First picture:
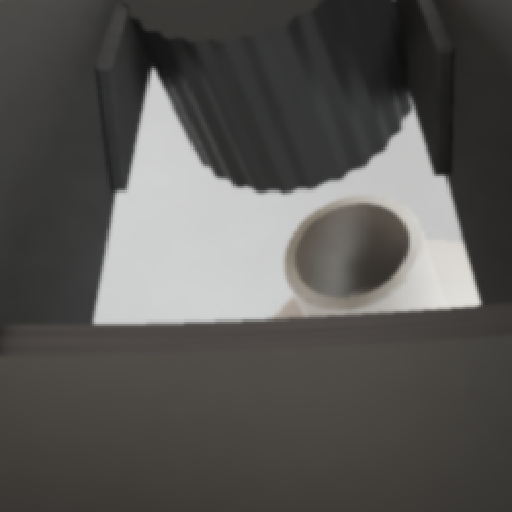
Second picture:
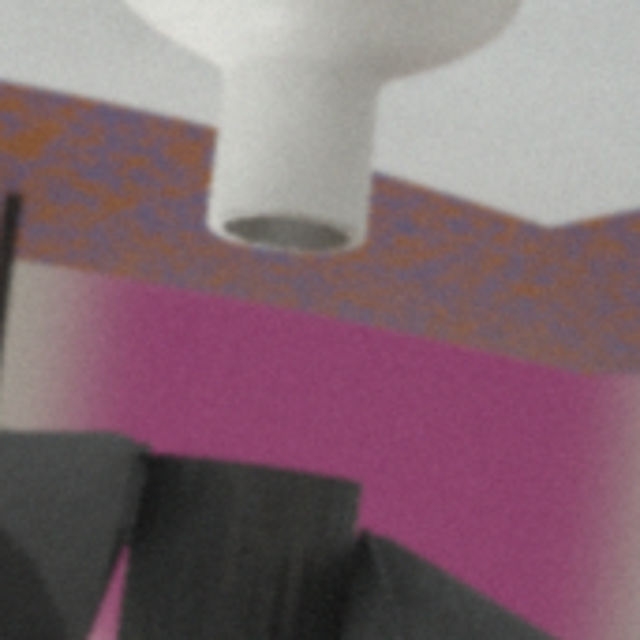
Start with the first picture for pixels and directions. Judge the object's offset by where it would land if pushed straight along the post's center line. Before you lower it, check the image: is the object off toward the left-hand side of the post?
No

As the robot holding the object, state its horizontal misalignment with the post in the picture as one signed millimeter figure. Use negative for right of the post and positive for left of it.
-0.8 mm

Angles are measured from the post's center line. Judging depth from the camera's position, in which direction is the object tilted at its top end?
Toward the camera's position

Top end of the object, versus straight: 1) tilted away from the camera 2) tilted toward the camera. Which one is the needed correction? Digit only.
1

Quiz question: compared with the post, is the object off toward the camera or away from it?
Toward it
